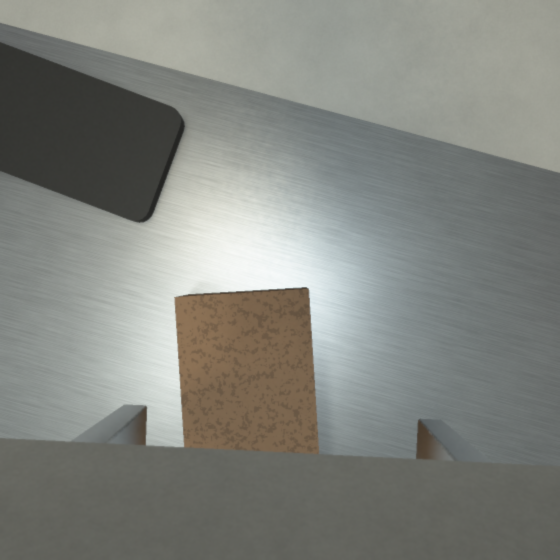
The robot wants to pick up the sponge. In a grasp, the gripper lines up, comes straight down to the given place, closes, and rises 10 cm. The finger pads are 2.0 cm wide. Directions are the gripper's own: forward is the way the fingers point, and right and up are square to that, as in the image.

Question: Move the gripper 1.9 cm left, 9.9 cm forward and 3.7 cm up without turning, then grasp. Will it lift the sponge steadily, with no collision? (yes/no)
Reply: yes
